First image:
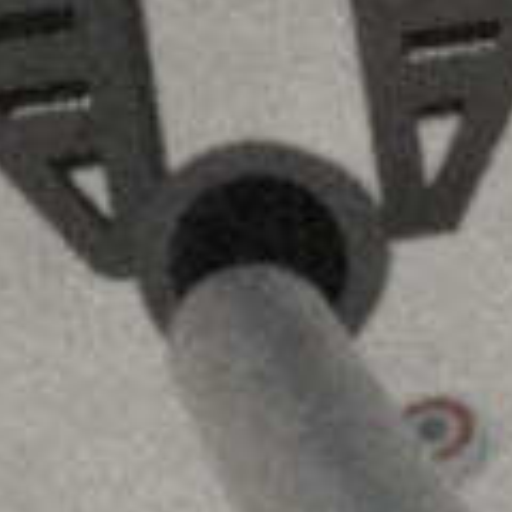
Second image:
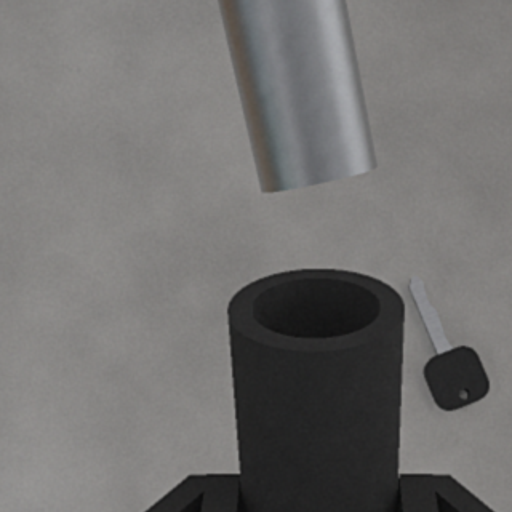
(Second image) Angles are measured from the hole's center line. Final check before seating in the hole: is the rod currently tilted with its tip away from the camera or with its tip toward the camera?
It is tilted with its tip 16° toward the camera.
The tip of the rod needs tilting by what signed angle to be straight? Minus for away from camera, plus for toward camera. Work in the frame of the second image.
-16°
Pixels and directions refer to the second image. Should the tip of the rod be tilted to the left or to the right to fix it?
The tip should be tilted to the left.
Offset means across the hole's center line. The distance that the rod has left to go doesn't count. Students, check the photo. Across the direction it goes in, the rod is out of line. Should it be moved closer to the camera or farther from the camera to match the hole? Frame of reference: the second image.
Closer
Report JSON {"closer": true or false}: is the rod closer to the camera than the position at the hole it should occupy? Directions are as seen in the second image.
{"closer": false}
